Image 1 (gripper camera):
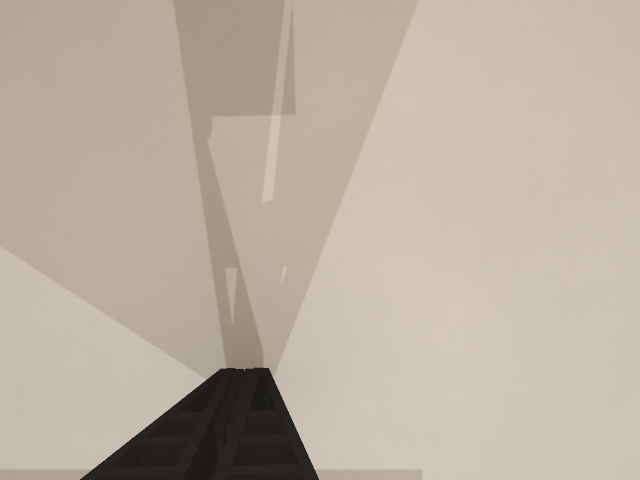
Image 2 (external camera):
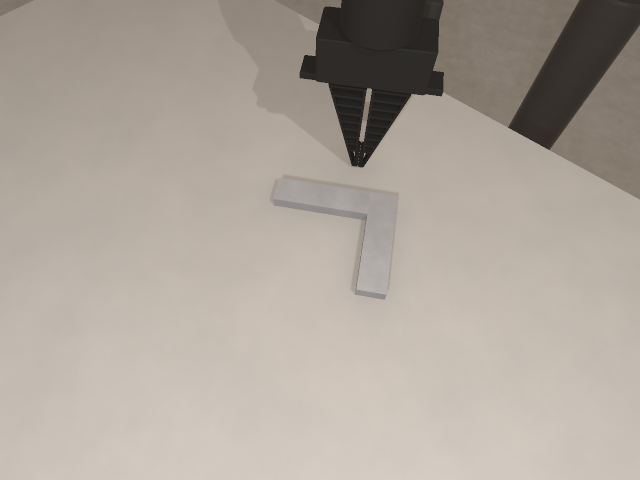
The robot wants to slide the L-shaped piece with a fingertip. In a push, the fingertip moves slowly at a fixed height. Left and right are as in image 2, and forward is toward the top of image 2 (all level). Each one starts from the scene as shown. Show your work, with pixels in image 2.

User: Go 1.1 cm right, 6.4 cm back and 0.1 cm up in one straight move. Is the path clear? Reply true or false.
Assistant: Path of the gripper's tip: [358, 163] to [373, 215]
Height above the table: 0.4 cm to 0.5 cm
After 3.7 cm, a finger hits the L-shaped piece at [360, 190].
Answer: false

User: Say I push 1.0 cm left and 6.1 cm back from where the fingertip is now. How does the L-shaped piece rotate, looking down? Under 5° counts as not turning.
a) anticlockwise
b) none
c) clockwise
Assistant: Center of mass: [350, 221]
Path: [358, 163] to [350, 213]
Looking along the push, its line passes 0.1 cm right of the center of mass.
That leaves almost no lever to turn it.
Answer: b

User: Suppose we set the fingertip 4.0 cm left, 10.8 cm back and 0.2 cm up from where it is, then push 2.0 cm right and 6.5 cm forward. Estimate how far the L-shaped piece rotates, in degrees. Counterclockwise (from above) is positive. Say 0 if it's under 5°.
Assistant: Center of mass: [350, 221]
Path: [318, 255] to [339, 195]
Looking along the push, its line passes 1.8 cm left of the center of mass.
Pushing on the left turns it clockwise.
Answer: -12

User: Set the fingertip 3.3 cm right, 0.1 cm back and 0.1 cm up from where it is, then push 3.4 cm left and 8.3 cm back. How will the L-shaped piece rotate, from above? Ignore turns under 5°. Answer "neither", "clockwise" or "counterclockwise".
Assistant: Center of mass: [350, 221]
Path: [390, 164] to [360, 233]
Looking along the push, its line passes 1.3 cm left of the center of mass.
Pushing on the left turns it clockwise.
Answer: clockwise

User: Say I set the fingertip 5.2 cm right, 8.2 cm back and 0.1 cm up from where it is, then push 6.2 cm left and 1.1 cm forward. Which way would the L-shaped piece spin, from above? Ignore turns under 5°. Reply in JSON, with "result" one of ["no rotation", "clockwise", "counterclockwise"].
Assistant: Center of mass: [350, 221]
Path: [418, 232] to [350, 221]
The line of the push goes through the center of mass.
That leaves almost no lever to turn it.
Answer: {"result": "no rotation"}
